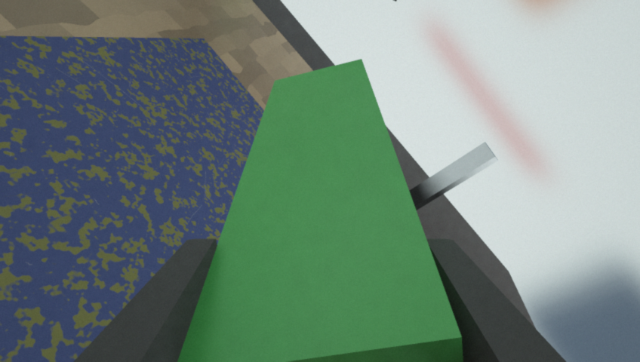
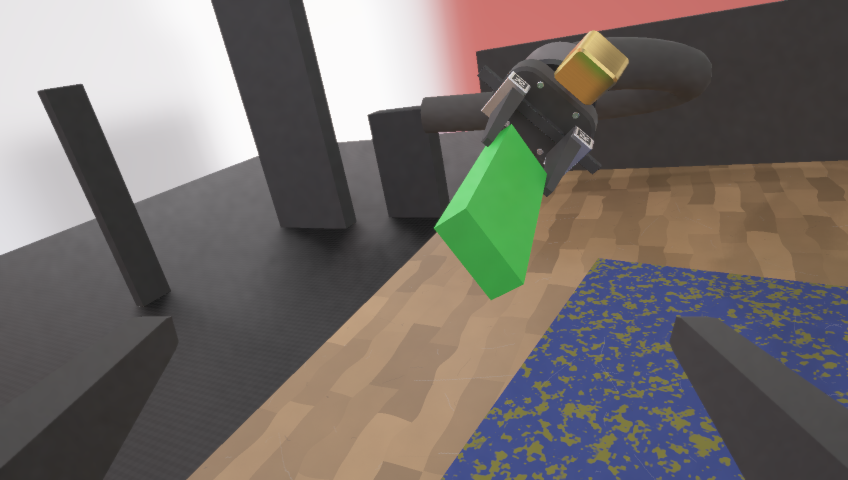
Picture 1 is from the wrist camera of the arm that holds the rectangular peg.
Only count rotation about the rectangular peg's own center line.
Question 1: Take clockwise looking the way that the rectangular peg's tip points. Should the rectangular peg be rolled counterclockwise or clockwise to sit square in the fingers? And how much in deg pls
Clockwise, 14 degrees

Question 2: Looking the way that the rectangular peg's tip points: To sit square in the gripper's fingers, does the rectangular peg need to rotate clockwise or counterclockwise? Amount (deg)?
Clockwise, 14 degrees

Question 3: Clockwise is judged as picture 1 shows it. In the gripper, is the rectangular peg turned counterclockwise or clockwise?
Counterclockwise
